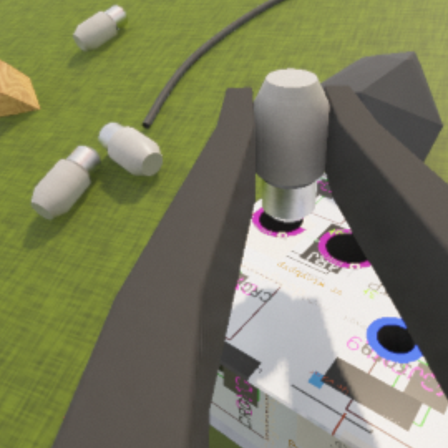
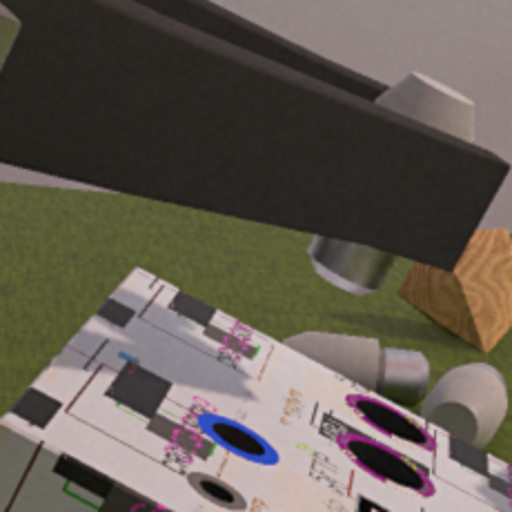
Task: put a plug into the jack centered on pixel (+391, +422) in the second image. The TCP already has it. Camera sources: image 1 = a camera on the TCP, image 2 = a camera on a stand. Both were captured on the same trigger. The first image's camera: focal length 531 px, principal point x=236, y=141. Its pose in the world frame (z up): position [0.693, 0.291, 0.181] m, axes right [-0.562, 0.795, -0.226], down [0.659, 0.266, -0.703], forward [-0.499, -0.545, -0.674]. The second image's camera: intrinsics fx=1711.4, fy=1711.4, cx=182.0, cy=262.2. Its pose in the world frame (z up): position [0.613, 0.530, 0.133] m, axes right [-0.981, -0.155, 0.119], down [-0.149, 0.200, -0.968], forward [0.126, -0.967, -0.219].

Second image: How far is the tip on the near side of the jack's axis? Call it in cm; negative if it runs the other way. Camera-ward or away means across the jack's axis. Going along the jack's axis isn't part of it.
+1.83
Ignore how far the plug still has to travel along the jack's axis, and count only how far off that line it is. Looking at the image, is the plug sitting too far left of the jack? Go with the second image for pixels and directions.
Yes
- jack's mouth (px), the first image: x=281, y=219
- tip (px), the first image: x=288, y=210
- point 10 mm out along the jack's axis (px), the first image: x=281, y=195
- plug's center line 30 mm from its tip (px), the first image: x=290, y=111
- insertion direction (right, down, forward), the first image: [0.02, 0.89, 0.46]
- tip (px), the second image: x=338, y=279
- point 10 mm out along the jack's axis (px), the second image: x=416, y=378
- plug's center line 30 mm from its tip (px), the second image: x=418, y=133
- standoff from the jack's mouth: 2.37 cm
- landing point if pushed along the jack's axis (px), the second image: x=278, y=389
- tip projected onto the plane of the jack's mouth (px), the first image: x=286, y=275
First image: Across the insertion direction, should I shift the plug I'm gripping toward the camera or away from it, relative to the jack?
I should shift it away from the camera.
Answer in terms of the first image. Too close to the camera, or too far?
Too close.
